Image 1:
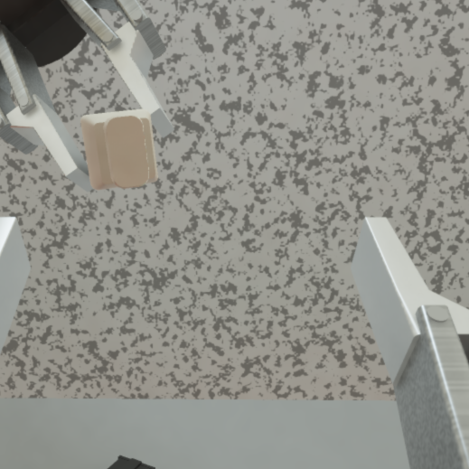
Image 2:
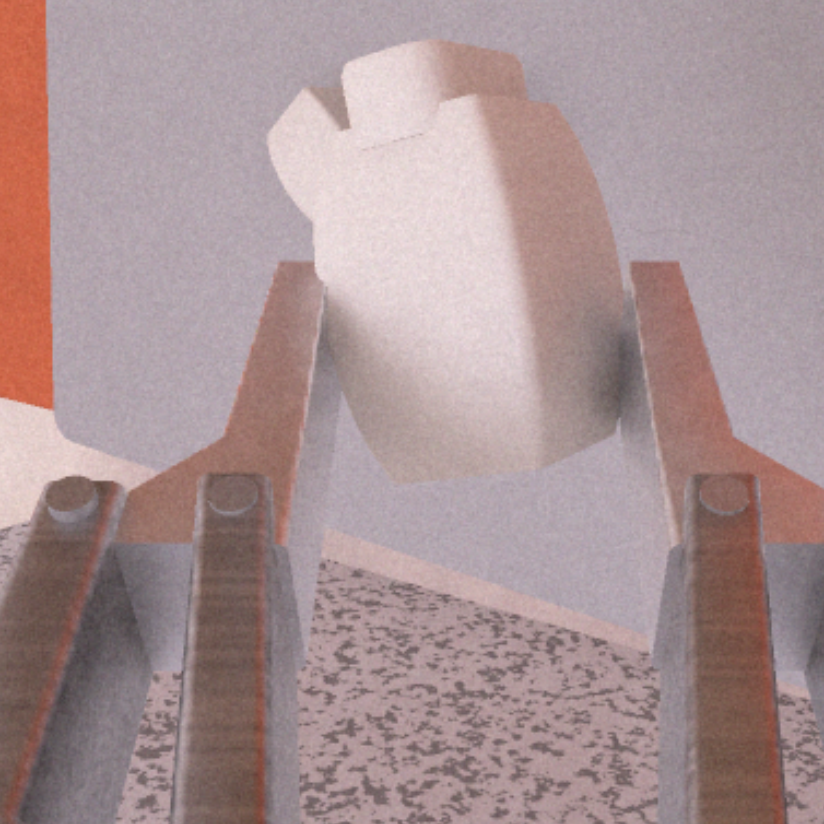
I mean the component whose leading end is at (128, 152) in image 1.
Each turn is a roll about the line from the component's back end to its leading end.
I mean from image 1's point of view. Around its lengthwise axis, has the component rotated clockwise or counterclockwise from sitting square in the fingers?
Clockwise
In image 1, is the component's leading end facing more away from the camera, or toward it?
Toward
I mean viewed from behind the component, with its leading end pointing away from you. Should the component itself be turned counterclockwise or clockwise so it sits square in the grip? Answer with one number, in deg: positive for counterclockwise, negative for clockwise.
-29
